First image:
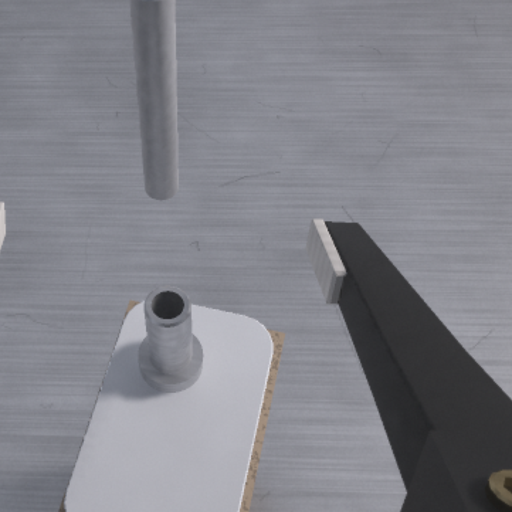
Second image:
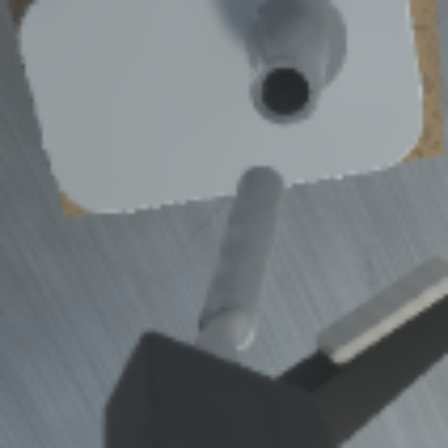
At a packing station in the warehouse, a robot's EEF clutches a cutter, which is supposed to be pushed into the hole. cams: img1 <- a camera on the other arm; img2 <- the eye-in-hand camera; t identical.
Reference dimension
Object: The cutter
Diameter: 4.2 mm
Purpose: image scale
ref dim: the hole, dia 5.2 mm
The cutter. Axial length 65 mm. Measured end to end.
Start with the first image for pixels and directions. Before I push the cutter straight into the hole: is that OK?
Yes. It's lined up and straight, so slide it straight in.
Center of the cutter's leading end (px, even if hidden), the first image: (161, 189)
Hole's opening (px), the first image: (167, 305)
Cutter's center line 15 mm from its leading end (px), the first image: (157, 99)
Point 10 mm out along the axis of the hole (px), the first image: (165, 270)
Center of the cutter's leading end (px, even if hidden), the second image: (262, 186)
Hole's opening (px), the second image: (285, 91)
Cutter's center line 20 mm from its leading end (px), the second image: (239, 276)
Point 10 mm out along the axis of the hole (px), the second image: (277, 120)
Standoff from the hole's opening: 28.5 mm
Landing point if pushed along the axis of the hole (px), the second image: (285, 92)
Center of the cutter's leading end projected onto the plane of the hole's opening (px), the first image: (168, 305)
